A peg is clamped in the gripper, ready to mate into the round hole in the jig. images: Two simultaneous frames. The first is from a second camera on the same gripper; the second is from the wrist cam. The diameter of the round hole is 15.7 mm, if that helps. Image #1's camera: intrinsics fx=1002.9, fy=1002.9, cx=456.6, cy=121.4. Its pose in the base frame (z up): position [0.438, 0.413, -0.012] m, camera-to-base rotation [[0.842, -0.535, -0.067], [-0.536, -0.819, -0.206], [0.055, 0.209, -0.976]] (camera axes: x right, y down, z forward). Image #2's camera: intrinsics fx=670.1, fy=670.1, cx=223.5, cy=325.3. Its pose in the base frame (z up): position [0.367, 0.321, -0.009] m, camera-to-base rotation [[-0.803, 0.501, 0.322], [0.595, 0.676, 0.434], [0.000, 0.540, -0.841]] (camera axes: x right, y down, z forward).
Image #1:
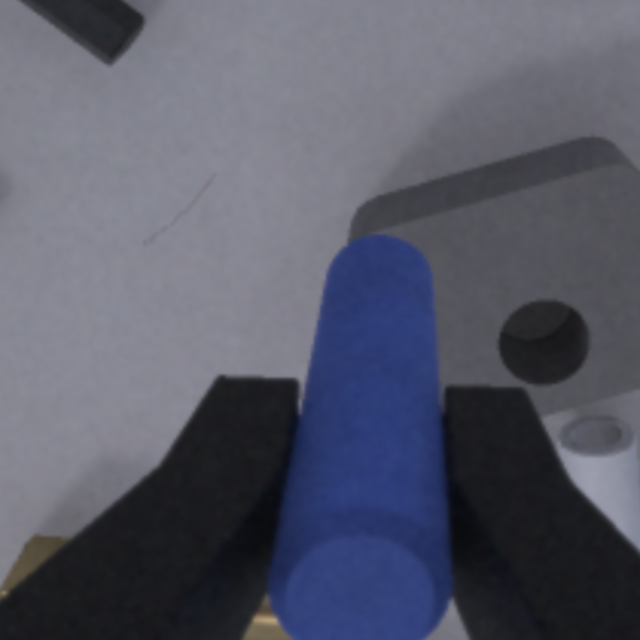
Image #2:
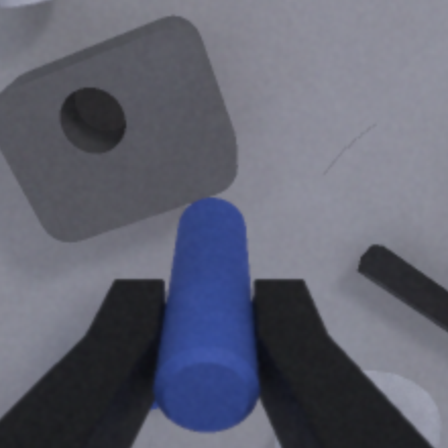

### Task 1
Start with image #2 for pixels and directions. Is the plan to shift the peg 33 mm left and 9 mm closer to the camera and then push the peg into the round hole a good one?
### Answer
No. Swing the peg's rear end 2° farther from the camera, pivoting on its tip. Then make that move, and guide it straight in.
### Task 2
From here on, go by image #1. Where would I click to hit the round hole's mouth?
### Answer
(544, 343)
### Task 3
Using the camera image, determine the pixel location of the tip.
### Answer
(379, 280)
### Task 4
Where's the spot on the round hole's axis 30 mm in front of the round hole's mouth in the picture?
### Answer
(574, 433)
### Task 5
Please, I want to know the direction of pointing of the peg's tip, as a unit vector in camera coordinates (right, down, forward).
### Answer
[-0.05, -0.25, 0.97]
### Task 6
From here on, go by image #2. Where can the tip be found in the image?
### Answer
(212, 227)
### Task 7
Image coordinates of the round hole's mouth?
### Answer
(93, 121)
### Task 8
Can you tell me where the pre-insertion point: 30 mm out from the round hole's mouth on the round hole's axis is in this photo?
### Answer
(68, 163)
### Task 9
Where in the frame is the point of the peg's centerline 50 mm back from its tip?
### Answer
(208, 344)
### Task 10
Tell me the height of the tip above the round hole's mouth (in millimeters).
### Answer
21 mm
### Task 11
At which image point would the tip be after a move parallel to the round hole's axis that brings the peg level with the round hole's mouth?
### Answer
(213, 192)
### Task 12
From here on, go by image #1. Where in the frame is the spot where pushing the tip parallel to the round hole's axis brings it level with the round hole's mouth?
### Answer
(382, 234)
